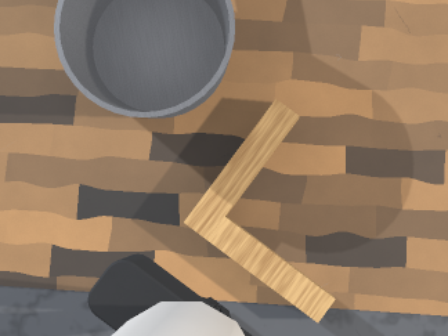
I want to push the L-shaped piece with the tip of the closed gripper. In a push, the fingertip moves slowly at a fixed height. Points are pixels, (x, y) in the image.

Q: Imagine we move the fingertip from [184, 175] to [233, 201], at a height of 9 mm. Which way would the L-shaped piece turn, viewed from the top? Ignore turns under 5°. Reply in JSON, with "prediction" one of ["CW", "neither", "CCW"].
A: {"prediction": "neither"}

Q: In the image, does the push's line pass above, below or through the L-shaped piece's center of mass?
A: Through it

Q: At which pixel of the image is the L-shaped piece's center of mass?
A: [255, 216]

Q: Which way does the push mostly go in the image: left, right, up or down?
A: right
